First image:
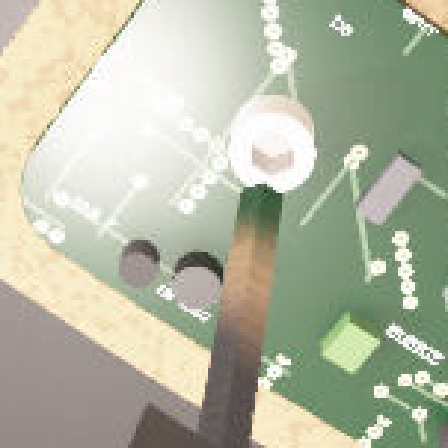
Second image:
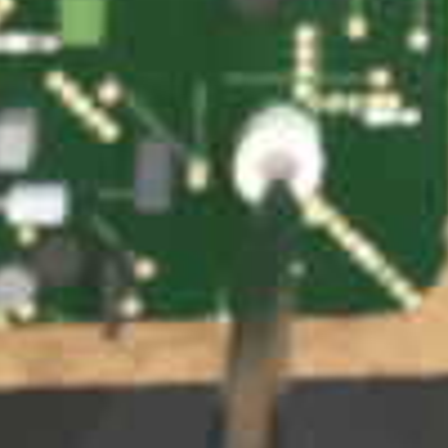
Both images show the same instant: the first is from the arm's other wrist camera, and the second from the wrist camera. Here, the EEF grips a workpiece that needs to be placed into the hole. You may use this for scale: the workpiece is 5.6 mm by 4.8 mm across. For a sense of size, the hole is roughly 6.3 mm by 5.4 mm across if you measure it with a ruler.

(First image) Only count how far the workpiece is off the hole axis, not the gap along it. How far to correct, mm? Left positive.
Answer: -1 mm

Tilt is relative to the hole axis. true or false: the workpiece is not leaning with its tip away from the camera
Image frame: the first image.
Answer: true

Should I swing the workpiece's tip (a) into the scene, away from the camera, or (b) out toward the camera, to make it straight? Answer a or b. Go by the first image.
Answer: a

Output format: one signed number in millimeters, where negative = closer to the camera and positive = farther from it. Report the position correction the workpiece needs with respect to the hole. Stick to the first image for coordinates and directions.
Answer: -1

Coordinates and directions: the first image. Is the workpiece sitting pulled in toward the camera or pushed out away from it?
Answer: Pushed out away from the camera, 1 mm.

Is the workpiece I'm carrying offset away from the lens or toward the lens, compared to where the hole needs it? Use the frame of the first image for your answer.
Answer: It's offset away from the lens.

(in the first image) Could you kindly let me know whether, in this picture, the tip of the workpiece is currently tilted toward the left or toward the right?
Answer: The tip is tilted toward the right.
